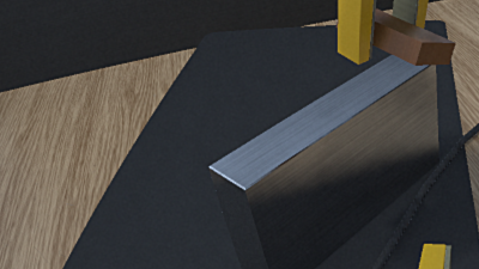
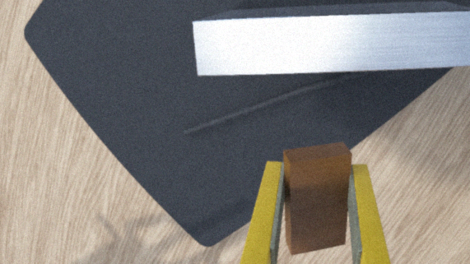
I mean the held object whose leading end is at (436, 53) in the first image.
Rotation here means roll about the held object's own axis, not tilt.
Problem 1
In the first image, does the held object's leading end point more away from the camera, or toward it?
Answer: toward

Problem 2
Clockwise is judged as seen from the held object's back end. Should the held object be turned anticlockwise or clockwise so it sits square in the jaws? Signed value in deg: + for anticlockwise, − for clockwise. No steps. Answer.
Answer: -18
